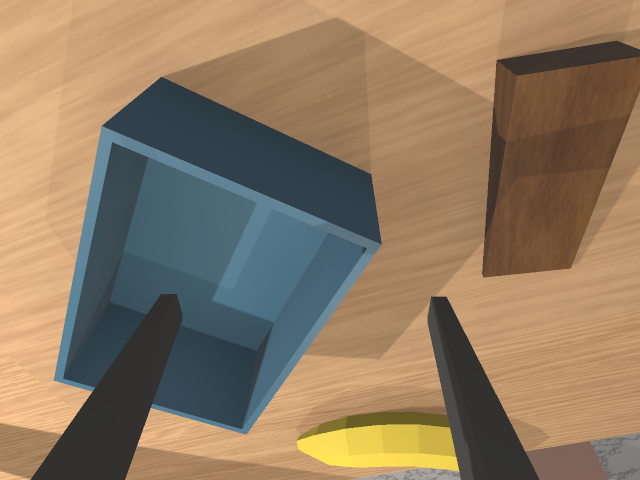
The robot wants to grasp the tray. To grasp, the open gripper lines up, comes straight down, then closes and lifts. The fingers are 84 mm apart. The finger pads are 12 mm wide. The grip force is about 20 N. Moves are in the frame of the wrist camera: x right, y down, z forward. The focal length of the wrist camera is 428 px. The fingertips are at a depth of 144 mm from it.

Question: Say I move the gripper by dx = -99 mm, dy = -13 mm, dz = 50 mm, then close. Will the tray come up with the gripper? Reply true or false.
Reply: true
